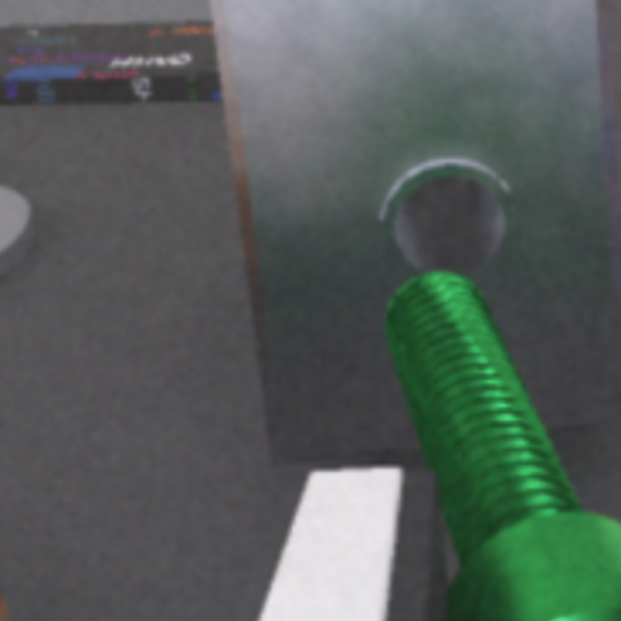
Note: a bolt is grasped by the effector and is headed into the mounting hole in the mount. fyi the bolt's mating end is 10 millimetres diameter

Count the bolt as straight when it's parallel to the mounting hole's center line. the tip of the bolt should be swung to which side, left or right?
right
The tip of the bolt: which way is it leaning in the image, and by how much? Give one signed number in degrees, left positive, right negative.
7.5°
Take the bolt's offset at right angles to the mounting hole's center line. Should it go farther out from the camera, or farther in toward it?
Farther in toward the camera, 2.8 mm.
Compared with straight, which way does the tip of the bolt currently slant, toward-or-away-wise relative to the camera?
Toward the camera
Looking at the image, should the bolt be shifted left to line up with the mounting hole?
No
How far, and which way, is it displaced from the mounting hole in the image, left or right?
2.9 mm left
